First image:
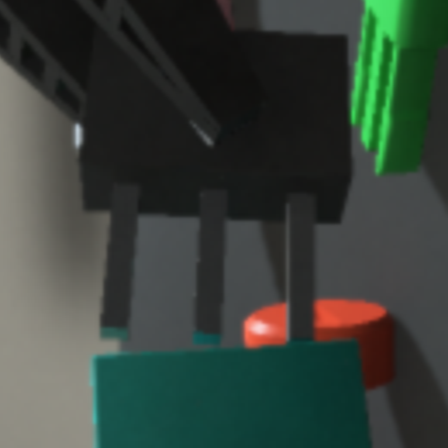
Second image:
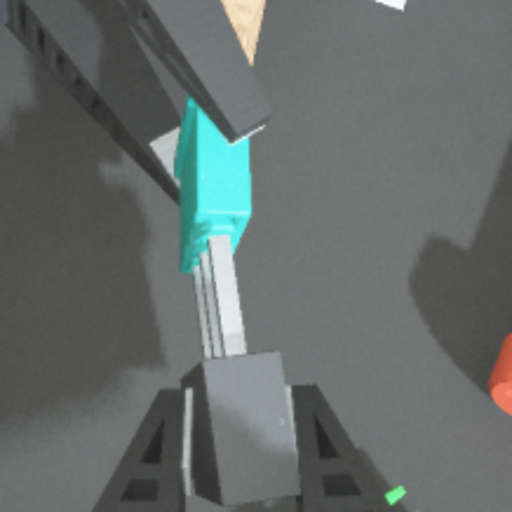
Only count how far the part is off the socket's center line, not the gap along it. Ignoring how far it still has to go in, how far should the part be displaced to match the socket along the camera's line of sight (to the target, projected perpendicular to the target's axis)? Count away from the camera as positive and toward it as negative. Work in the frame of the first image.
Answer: +1 mm

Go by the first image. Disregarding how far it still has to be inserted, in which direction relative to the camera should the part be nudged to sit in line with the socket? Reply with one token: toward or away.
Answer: away

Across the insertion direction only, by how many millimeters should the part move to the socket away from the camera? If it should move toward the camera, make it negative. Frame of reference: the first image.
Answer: +1 mm

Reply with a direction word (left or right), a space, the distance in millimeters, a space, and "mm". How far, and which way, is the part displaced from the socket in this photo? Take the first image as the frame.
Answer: left 2 mm

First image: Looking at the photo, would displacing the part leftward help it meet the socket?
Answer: No

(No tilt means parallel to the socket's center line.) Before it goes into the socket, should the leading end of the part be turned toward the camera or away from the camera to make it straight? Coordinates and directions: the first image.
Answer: away

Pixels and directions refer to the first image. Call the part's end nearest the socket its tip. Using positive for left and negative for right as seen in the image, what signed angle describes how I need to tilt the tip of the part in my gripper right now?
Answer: -6°
